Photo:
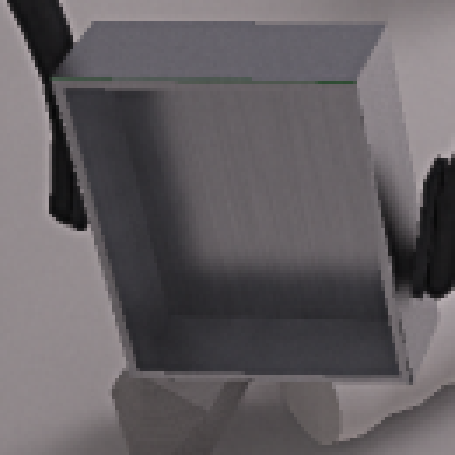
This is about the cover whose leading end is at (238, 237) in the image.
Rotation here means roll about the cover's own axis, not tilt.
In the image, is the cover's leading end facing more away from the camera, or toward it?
Toward
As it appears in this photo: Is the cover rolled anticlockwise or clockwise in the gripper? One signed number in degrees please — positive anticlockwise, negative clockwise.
13
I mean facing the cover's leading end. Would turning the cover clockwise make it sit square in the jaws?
Yes
